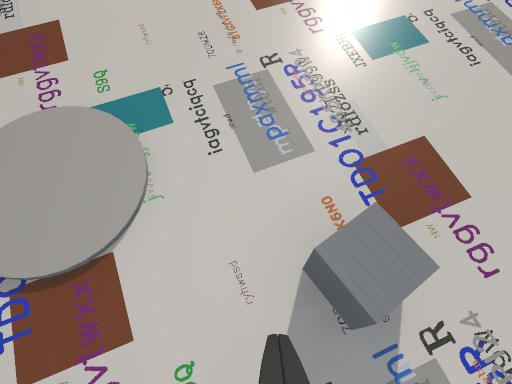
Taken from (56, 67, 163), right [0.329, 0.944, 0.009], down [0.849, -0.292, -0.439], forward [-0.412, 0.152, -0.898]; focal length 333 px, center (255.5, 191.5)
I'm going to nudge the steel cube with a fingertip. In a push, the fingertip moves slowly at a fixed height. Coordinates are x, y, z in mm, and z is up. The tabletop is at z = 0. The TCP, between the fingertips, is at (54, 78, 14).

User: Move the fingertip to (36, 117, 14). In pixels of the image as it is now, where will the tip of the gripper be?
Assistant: (343, 265)

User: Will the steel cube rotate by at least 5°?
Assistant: Yes
